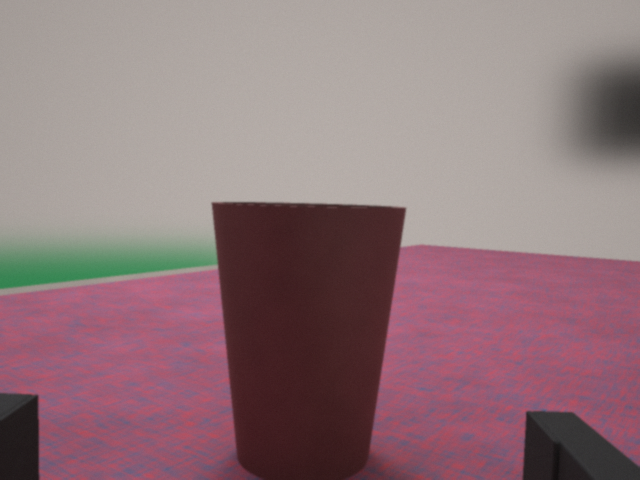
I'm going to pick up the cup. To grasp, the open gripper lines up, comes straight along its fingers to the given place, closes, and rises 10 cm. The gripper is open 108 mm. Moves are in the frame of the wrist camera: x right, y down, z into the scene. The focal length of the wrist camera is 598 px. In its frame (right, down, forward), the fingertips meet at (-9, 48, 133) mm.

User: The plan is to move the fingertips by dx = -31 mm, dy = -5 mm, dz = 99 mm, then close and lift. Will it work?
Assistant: No

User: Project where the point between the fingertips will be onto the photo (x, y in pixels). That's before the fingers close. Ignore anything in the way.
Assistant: (217, 349)

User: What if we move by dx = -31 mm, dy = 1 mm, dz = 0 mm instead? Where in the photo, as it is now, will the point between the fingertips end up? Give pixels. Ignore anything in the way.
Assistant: (138, 456)

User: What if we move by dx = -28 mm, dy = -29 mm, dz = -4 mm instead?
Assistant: (146, 324)
